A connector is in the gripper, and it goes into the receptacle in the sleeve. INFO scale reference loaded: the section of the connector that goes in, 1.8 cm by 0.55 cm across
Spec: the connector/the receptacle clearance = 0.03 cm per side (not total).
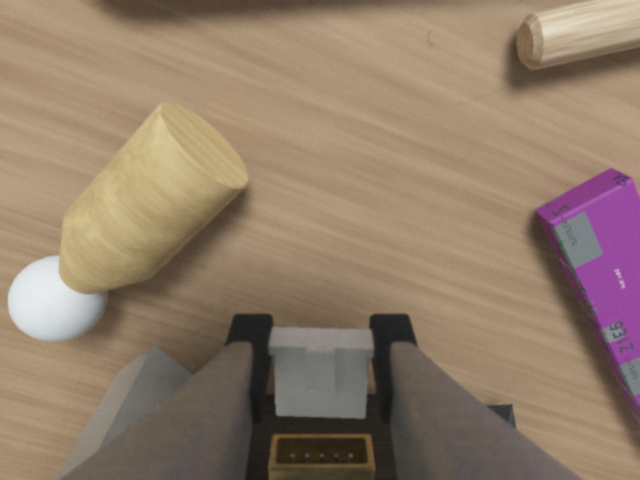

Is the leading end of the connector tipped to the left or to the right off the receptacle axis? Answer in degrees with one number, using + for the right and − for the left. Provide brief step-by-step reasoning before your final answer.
Leading end at (321, 407)
10 mm back along its center line: (321, 369)
If it were straight, that would be at (321, 370)
The difference has a component of 0.1 px to the right
At about 5.08 px/mm, that's 0.1 / 5.08 = 0.0 mm
Its rear end leans asin(0.0 / 10) = 0° that way
Final answer: 0
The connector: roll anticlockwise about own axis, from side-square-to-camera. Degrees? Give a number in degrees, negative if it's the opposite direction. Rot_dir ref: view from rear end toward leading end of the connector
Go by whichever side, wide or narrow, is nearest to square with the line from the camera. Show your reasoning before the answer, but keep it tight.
Across its leading end, its midline runs from (277, 406) to (364, 409)
Square to the camera, that would run from (277, 407) to (364, 407)
So it's rolled about 2° clockwise
Final answer: -2
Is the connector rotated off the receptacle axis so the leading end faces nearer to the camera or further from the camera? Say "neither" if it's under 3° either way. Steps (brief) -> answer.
If it were straight, the connector would be seen about 43° from end-on
It's seen about 45° from end-on
Its rear end leans 45 - 43 = 2° further from the camera, so its leading end points nearer to the camera
Final answer: neither
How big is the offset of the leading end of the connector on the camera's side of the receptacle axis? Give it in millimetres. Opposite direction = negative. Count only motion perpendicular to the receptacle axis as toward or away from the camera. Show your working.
Leading end at (321, 407), receptacle at (321, 450)
Gap along the axis ≈ 7.1 mm
Pushed straight in, it lands at (321, 432)
Its miss has a component of 18.2 px further from the camera
Scale that way ≈ 4.13 px/mm
Offset = 18.2 / 4.13 = 4.4 mm
Final answer: -4.4
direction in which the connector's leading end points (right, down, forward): [0.00, 0.92, 0.39]
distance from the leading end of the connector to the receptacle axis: 4.4 mm
